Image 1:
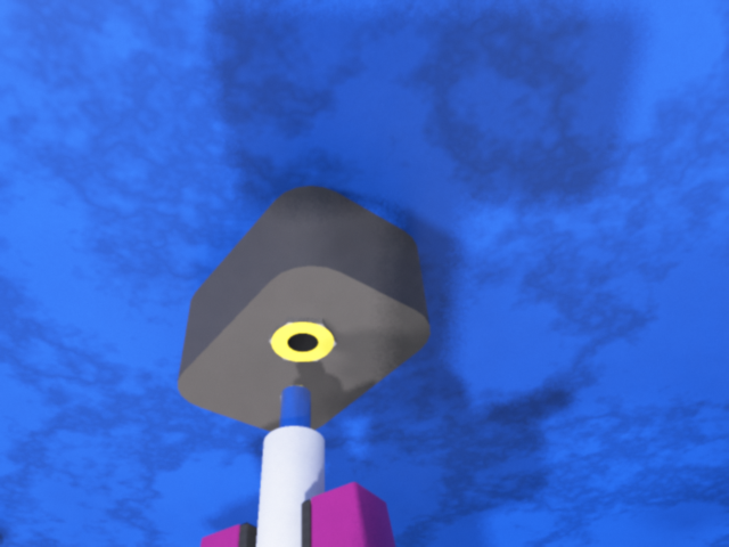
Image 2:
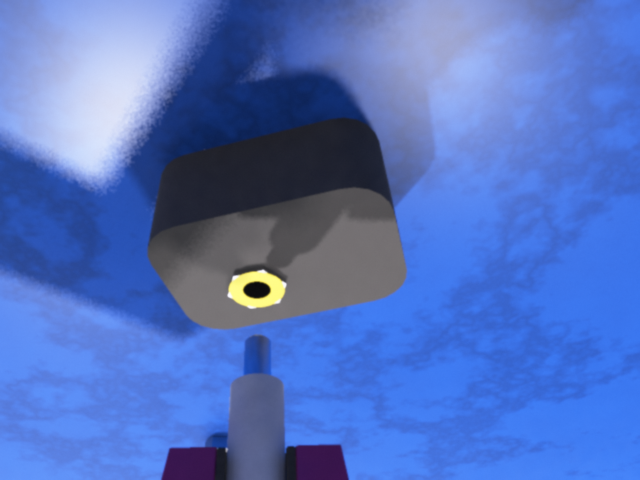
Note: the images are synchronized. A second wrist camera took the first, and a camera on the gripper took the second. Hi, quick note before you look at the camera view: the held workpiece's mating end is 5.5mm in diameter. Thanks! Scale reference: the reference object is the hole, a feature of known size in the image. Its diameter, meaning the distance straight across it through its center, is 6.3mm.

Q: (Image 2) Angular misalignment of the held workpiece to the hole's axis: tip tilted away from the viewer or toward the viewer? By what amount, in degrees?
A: toward, 1°
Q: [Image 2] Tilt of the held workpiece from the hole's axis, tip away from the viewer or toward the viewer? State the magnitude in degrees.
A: toward, 1°
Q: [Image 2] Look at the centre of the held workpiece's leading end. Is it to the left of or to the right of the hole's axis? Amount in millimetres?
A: right, 0.4 mm
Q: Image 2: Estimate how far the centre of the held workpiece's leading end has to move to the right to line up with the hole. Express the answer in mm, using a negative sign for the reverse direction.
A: -0.4
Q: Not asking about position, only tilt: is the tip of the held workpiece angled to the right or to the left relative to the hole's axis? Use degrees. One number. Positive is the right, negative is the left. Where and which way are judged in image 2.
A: 0
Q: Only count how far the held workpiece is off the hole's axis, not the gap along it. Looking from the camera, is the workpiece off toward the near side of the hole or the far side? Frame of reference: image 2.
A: Far side
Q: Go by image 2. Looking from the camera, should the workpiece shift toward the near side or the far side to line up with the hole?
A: Near side
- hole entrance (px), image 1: (302, 342)
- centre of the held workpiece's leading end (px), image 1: (296, 391)
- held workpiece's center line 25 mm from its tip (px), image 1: (291, 520)
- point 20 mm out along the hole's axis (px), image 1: (302, 430)
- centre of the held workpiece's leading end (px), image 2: (257, 339)
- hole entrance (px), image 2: (256, 290)
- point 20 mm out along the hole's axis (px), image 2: (255, 368)
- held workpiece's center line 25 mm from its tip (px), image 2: (256, 457)
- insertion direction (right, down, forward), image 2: [-0.06, -0.72, 0.69]
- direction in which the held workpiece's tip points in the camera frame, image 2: [-0.06, -0.74, 0.67]
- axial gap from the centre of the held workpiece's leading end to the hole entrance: 12.1 mm
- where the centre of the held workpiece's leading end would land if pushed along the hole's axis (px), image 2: (258, 293)
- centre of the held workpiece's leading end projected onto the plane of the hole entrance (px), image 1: (297, 339)
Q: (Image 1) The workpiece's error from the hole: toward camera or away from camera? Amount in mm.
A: Toward camera, 0.9 mm.
